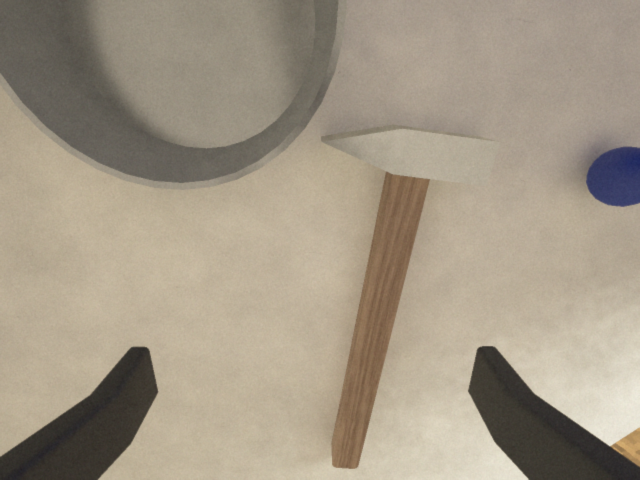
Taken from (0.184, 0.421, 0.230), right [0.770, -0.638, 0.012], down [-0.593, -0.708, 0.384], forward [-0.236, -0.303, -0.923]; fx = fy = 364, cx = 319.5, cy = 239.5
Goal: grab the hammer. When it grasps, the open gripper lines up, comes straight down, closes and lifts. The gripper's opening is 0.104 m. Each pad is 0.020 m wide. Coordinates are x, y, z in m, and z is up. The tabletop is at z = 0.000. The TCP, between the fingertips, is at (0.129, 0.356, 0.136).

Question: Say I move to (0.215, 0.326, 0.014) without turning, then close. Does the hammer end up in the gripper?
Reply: Yes

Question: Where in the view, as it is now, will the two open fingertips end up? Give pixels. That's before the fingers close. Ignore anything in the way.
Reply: (368, 183) and (539, 184)
